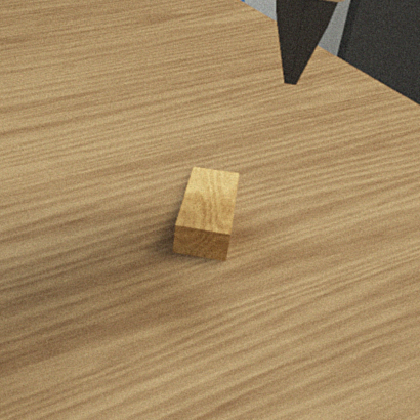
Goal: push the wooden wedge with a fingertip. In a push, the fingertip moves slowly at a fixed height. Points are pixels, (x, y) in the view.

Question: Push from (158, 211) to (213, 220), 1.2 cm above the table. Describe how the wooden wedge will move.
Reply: It slides, and turns counterclockwise by about 15° (seen from above).
